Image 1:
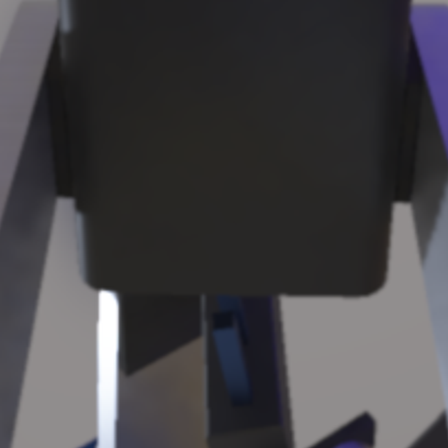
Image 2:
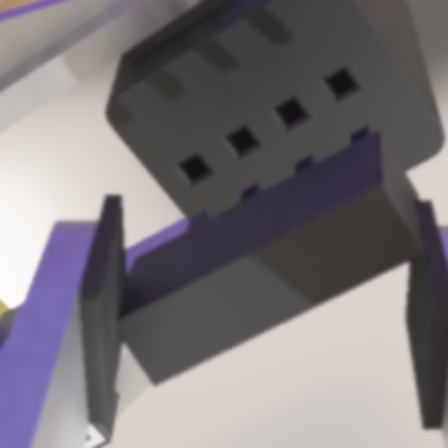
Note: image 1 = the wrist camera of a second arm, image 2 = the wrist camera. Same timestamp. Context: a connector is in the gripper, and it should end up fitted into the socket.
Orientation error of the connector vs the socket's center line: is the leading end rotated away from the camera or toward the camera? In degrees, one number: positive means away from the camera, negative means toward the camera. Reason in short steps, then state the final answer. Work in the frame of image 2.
Leading end at (281, 180)
20 mm back along its center line: (270, 252)
If it were straight, that would be at (282, 277)
The difference has a component of 23.2 px toward the camera
At about 7.45 px/mm, that's 23.2 / 7.45 = 3.1 mm
Its rear end leans asin(3.1 / 20) = 9° that way, so its leading end points away from the camera
So: 9
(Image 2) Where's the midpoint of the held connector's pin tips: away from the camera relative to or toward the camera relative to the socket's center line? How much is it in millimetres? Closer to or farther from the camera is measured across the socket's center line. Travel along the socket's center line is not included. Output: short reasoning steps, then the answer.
Image 2: leading end at (281, 180), socket at (265, 128)
Image 1: leading end at (219, 236), socket at (239, 174)
Let g be the gap along the axis, d the offset away from image 2's camera, and s the offset to the right in image 2
s ≈ 2.2 mm
In image 2 it looks 6.5 mm out along the axis: 0.49 g + 0.87 d - 0.01 s = 6.5
In image 1 it looks 7.4 mm out along the axis: 0.73 g + 0.38 d - 0.56 s = 7.4
Solving: g = 11.2 mm, d = 1.2 mm
So: Away, 1.2 mm
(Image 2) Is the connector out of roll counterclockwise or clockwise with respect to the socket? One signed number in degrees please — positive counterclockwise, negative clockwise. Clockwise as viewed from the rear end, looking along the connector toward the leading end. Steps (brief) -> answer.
Across its leading end, its midline runs from (194, 225) to (372, 132)
Matched to the socket, that would run from (196, 229) to (370, 128)
So it's rolled about 3° clockwise
So: -3
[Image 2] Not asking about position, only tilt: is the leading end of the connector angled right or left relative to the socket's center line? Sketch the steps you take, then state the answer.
Leading end at (281, 180)
20 mm back along its center line: (270, 252)
If it were straight, that would be at (282, 277)
The difference has a component of 12.3 px left
At about 9.05 px/mm, that's 12.3 / 9.05 = 1.4 mm
Its rear end leans asin(1.4 / 20) = 4° that way, so its leading end points right
So: Right
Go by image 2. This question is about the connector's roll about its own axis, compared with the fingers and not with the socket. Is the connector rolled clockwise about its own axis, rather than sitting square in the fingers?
No
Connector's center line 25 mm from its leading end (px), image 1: (251, 371)
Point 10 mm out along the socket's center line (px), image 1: (238, 237)
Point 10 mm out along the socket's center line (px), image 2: (264, 167)
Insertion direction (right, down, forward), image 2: [0.01, -0.42, 0.91]
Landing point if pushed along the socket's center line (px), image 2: (281, 136)
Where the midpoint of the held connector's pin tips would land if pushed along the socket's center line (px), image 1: (219, 167)
